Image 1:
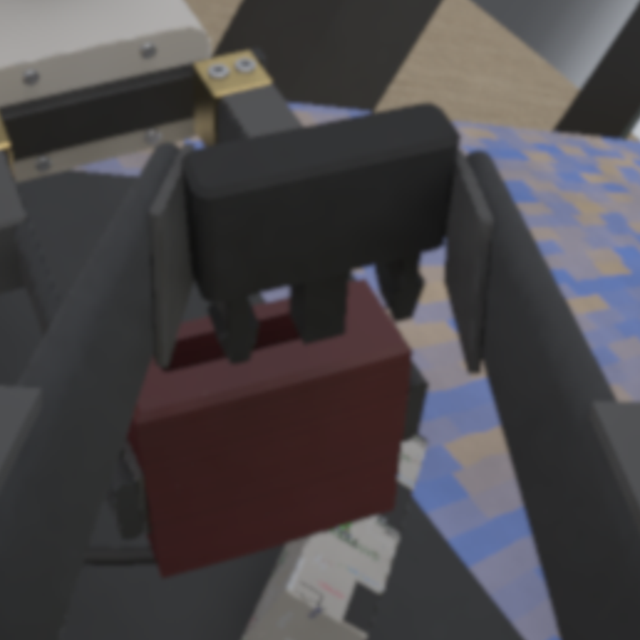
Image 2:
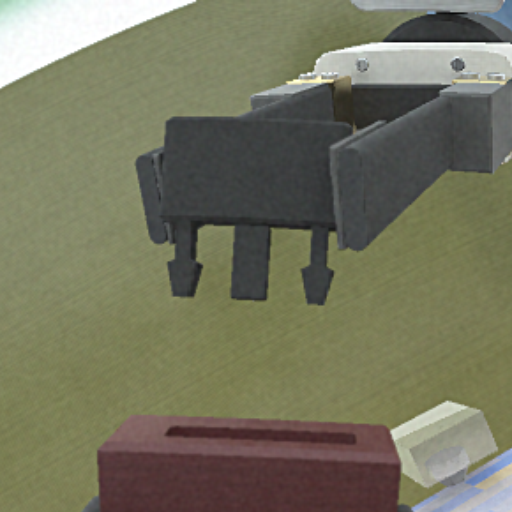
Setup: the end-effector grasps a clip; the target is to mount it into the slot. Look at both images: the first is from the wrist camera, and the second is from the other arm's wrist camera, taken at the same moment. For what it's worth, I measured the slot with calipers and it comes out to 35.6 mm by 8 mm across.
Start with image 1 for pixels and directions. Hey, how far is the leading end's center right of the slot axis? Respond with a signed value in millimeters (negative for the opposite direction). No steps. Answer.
12.3

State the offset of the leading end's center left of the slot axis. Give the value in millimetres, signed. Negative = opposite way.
-12.3

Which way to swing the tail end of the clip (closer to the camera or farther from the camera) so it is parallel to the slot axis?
Farther

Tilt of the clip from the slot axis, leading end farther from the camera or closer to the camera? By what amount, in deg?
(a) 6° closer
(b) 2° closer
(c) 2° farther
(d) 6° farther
d

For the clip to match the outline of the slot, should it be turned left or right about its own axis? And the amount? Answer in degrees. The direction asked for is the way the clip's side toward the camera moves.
Right, 2°

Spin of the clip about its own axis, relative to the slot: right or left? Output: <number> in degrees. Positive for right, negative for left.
-2

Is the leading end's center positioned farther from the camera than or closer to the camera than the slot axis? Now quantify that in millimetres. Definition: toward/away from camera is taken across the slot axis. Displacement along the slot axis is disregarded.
Closer, 20.6 mm

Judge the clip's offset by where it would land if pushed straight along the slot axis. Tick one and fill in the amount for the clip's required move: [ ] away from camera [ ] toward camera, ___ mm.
Away from camera, 20.6 mm

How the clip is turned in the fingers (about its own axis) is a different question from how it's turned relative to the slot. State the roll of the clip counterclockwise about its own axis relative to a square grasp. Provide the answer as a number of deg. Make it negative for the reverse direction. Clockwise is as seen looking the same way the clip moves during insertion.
21
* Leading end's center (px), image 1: [317, 325]
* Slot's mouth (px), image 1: [246, 337]
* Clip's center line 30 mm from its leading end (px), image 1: [322, 189]
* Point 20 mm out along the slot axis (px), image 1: [244, 258]
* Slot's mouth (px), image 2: [260, 434]
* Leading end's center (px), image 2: [249, 300]
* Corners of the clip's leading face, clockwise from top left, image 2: [171, 296], [323, 305], [324, 305], [179, 296]
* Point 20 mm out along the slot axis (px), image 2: [263, 328]
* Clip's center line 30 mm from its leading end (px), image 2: [257, 161]
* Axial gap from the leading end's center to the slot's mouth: 22.9 mm
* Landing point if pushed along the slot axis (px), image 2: [247, 405]
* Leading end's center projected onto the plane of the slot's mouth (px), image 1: [314, 417]
